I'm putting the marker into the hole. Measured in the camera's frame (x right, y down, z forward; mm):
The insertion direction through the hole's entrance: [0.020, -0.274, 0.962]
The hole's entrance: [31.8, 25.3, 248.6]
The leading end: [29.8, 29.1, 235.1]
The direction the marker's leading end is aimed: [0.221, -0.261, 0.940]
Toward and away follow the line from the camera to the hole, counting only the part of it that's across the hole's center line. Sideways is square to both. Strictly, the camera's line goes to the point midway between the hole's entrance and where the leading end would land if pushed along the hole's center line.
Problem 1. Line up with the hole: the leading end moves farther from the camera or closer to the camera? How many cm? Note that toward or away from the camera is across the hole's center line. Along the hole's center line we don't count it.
0.05 cm farther
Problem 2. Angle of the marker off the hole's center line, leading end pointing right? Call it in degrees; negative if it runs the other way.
11
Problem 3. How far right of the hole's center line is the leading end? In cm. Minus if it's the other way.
-0.16
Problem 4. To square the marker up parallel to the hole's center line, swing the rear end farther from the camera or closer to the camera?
farther
